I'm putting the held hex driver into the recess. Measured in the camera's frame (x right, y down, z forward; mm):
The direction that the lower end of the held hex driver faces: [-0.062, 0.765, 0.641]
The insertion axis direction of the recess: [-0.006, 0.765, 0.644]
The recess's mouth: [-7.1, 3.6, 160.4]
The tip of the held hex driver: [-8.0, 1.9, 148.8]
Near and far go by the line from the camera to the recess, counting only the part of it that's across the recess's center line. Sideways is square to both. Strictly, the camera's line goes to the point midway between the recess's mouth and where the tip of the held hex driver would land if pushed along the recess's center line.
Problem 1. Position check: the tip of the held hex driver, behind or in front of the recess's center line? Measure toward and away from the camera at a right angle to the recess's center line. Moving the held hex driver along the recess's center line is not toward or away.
In front

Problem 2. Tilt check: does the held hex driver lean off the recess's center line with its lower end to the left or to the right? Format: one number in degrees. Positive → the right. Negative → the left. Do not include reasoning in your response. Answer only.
-3.2

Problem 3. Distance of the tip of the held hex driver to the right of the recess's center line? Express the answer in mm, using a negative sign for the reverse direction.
-1
